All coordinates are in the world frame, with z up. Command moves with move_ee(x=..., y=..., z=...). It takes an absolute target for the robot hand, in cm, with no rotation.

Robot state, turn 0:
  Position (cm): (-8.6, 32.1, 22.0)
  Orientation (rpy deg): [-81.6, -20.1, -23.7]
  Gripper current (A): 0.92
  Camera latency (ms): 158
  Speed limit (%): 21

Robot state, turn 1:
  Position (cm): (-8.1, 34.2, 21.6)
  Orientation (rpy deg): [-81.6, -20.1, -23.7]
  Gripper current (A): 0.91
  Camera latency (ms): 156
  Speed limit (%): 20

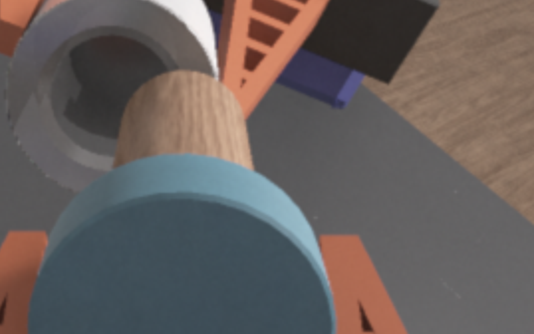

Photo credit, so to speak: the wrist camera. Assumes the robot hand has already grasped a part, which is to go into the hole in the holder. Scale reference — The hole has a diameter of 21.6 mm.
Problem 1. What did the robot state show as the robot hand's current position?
(-8.1, 34.2, 21.6)
